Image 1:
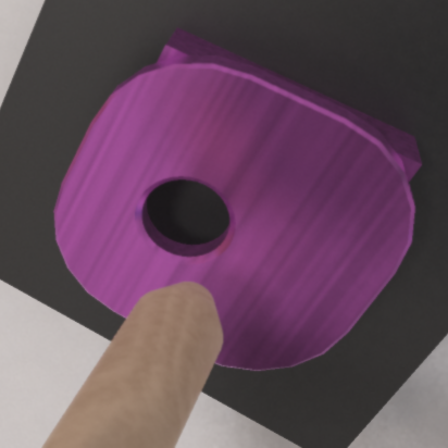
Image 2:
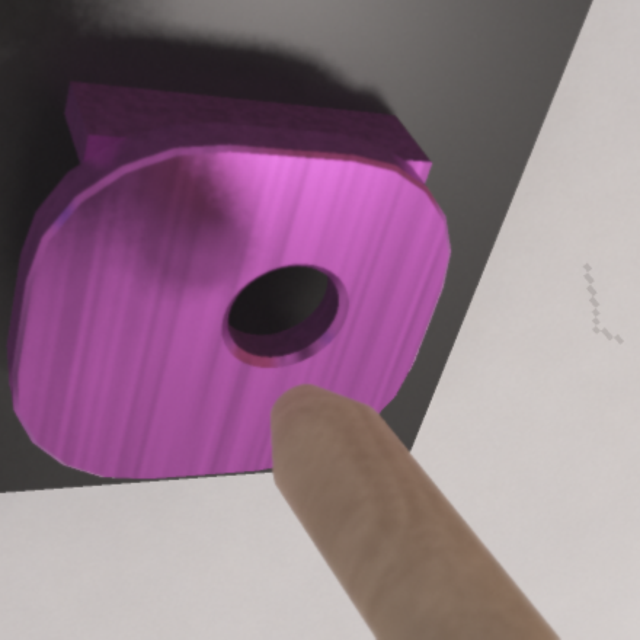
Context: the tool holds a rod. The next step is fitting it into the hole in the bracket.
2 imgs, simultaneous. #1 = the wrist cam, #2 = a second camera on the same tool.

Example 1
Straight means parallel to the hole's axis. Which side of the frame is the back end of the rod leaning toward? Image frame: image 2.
Right

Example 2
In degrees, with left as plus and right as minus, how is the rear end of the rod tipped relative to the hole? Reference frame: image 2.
-8°

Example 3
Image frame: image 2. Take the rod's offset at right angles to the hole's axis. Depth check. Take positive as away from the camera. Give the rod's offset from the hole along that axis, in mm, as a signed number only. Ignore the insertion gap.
-3

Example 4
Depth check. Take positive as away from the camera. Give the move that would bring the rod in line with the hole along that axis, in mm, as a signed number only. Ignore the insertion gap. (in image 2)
+3

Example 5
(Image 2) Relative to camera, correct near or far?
Far

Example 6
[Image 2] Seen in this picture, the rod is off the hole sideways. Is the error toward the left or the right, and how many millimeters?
Toward the left, 2 mm

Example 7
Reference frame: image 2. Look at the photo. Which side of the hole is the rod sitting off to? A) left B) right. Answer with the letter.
A
